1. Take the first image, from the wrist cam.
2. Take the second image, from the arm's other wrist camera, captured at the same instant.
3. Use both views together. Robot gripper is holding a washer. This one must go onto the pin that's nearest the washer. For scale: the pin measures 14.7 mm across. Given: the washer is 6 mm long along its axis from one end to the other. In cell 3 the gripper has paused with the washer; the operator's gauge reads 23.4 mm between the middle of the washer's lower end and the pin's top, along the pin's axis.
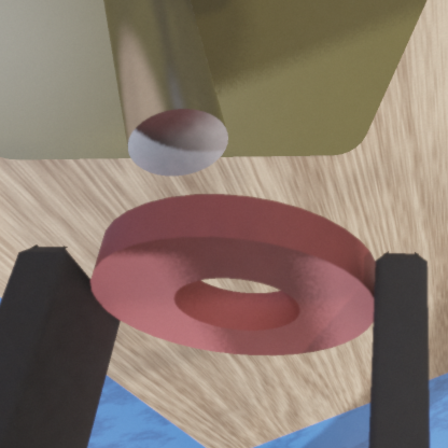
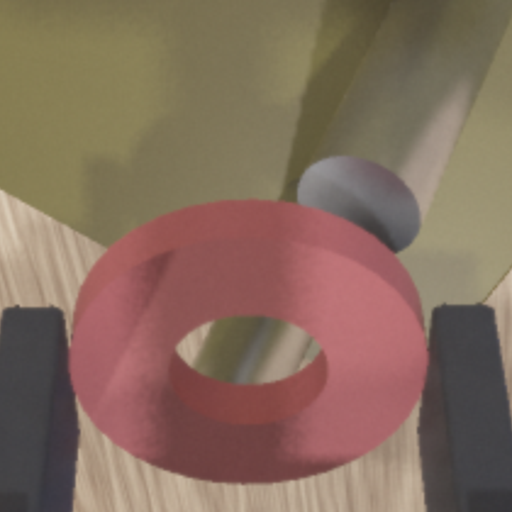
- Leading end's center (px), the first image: [244, 267]
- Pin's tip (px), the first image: [179, 144]
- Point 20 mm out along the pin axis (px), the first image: [203, 251]
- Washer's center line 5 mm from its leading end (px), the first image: [238, 301]
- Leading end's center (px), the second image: [248, 331]
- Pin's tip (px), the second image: [358, 208]
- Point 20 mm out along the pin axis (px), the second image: [300, 329]
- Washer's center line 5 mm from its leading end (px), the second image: [248, 366]
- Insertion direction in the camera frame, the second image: [0.35, -0.72, 0.60]
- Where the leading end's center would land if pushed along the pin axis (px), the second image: [320, 189]
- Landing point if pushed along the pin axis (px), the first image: [211, 142]
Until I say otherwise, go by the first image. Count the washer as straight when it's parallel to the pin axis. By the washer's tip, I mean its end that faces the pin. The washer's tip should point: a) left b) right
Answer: a
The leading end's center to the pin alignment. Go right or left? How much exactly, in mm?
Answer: 4.7 mm left
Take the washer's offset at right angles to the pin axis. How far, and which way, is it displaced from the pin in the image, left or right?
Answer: 4.7 mm right
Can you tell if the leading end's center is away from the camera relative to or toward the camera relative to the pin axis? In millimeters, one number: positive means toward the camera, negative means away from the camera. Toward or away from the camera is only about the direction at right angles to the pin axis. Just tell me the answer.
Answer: -1.1
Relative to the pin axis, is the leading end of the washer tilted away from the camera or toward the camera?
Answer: Toward
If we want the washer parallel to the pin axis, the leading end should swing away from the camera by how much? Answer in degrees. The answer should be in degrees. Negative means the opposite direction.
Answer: 4
